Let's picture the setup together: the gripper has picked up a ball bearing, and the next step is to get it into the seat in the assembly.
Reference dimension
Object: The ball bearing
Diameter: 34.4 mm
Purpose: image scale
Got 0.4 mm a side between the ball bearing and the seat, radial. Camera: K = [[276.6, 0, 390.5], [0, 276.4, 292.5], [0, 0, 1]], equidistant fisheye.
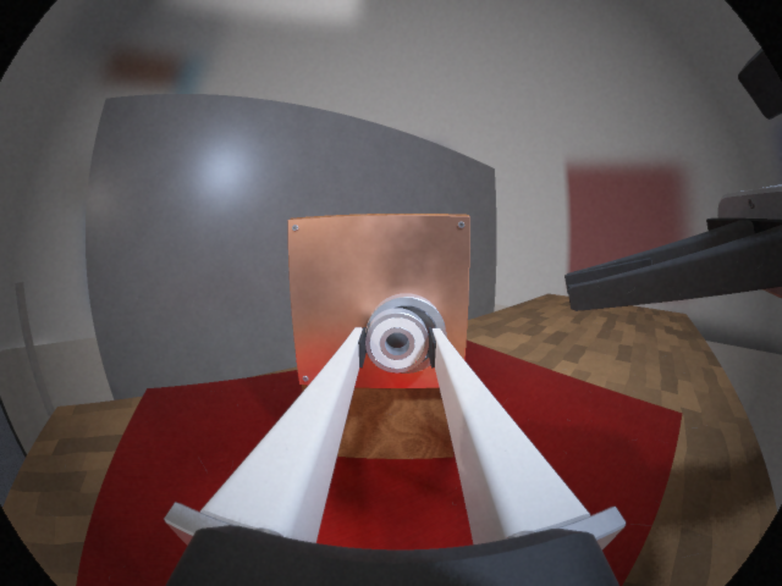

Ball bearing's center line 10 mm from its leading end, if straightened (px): [397, 343]
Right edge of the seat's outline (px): [436, 335]
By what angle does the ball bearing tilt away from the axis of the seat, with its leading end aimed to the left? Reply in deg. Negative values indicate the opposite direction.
1
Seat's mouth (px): [406, 337]
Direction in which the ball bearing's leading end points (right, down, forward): [0.01, -0.16, 0.99]
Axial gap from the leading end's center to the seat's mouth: 0 mm
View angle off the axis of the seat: 18°
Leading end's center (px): [397, 337]
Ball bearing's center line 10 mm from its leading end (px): [397, 343]
